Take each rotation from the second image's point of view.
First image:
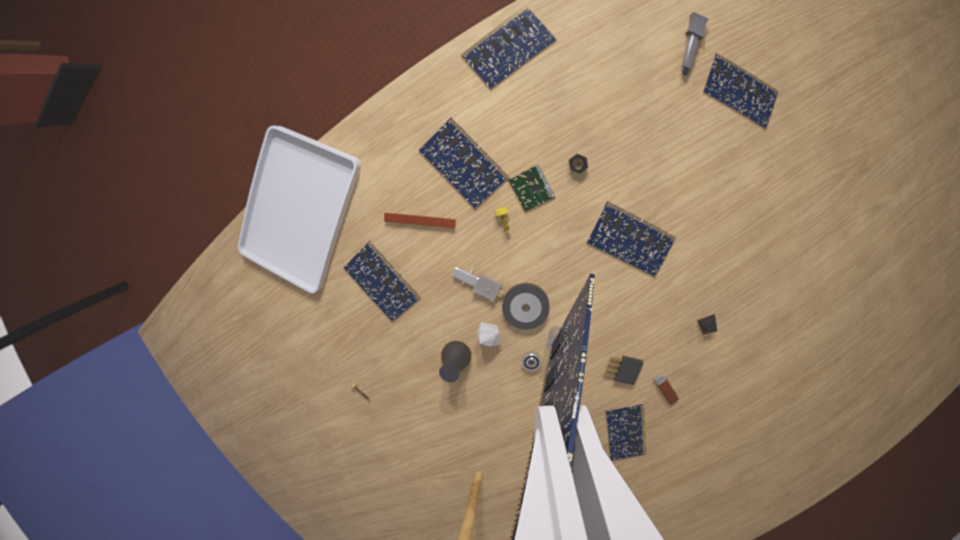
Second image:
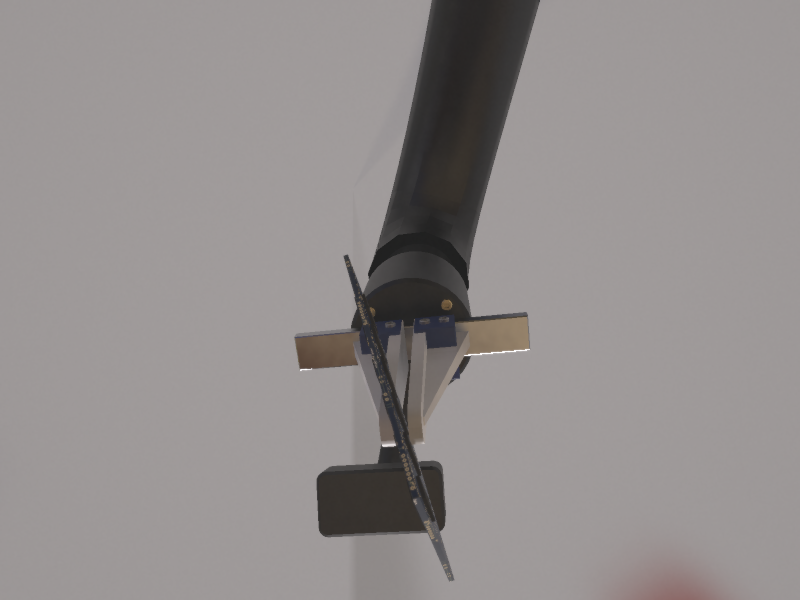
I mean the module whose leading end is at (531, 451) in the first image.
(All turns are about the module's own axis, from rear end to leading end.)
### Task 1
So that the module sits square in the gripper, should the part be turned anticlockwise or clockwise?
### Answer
Clockwise
